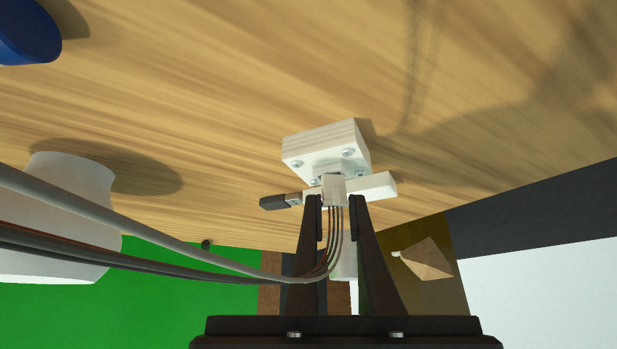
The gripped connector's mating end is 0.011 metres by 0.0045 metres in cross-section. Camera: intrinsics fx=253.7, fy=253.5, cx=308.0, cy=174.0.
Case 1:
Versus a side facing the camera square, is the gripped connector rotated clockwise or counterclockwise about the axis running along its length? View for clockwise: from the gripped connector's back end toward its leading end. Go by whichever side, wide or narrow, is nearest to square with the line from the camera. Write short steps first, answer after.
Across its leading end, its midline runs from [321, 175] to [343, 176]
Square to the camera, that would run from [321, 176] to [344, 174]
So it's rolled about 18° clockwise
=> Clockwise
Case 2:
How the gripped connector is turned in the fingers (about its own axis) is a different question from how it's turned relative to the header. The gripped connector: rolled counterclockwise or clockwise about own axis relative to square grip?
Clockwise
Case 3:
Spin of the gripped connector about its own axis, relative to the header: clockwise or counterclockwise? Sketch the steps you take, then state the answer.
Across its leading end, its midline runs from [321, 175] to [343, 176]
Matched to the header, that would run from [322, 177] to [343, 173]
So it's rolled about 35° clockwise
=> Clockwise
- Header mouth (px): [329, 176]
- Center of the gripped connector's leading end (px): [332, 175]
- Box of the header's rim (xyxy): [316, 171, 342, 180]
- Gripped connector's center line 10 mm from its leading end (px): [334, 195]
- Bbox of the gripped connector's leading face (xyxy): [320, 173, 344, 177]
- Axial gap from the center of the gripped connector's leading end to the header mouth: 0.6 mm
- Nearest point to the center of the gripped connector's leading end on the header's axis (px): [329, 177]
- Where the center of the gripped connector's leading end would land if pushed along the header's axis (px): [332, 174]
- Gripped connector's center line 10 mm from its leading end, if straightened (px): [333, 194]
